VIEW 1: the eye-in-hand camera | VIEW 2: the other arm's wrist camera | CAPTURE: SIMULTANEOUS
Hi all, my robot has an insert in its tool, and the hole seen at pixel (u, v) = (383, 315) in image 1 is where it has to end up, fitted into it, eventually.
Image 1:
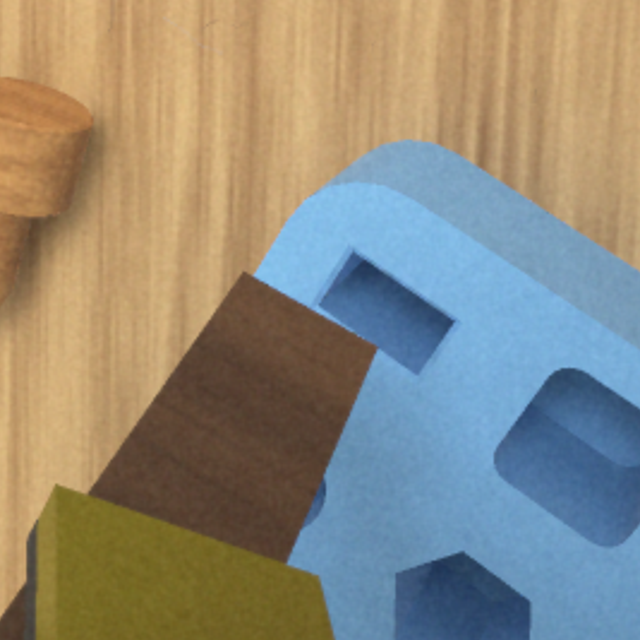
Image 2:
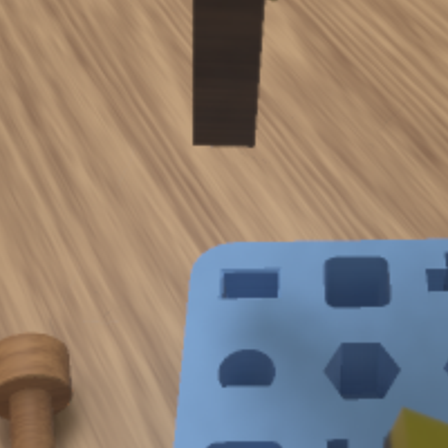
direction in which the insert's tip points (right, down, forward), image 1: [0.37, -0.25, 0.89]
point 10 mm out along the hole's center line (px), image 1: (361, 340)
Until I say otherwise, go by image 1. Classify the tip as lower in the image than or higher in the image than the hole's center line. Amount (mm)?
11 mm higher
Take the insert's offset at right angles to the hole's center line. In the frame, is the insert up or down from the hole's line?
It's up from the line in the frame.
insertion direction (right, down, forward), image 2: [-0.01, 0.64, 0.77]
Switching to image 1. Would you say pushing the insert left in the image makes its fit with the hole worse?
No
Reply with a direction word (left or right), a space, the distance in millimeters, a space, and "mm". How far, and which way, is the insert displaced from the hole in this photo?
right 2 mm
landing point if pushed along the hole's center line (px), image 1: (401, 229)
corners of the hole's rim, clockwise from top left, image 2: (223, 271), (278, 270), (278, 295), (221, 296)
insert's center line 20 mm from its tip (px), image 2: (225, 69)
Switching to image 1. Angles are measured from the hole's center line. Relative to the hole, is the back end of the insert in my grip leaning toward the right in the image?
Yes
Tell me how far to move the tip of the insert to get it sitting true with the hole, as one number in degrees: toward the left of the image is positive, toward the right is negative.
-5.1°
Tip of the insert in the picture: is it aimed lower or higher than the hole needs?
higher
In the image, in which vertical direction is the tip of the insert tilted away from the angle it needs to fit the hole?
Up
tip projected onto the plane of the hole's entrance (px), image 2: (237, 253)
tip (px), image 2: (223, 135)
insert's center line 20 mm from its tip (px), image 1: (239, 436)
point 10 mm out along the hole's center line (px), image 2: (247, 259)
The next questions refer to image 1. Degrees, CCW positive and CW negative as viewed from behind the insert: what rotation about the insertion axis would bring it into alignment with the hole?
-3.5°
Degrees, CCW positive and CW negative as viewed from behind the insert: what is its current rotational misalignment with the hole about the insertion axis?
3.5°
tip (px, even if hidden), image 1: (292, 341)
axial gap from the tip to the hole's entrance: 43 mm
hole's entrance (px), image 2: (250, 283)
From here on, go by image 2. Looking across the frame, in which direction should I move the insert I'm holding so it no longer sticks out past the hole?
To the right.
